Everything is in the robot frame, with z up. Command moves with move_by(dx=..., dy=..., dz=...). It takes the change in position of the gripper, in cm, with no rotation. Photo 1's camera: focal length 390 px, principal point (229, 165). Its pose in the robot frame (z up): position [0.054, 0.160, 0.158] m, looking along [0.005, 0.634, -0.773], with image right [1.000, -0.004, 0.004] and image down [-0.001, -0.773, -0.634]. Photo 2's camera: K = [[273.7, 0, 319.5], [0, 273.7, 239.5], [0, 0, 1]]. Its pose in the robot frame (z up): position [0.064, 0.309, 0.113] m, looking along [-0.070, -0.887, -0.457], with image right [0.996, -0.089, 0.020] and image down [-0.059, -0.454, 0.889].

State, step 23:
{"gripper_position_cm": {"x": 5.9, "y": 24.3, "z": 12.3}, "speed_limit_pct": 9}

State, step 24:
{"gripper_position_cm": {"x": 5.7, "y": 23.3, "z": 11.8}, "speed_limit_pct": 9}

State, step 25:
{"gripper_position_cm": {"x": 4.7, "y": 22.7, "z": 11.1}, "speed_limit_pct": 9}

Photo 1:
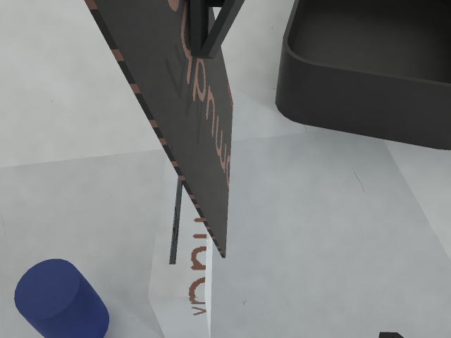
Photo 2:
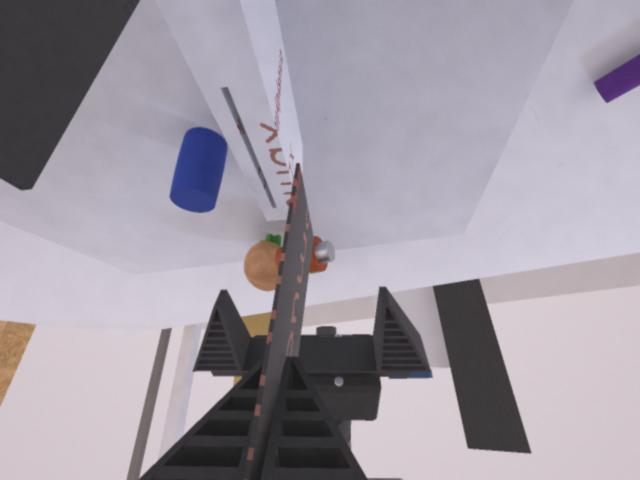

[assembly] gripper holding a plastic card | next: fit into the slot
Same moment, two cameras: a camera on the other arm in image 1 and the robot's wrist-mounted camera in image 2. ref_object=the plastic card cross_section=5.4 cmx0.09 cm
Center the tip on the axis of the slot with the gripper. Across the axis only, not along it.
move_by(dx=-1.7, dy=0.5, dz=0.0)

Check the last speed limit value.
9%

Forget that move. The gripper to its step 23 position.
move_by(dx=1.2, dy=1.6, dz=1.2)
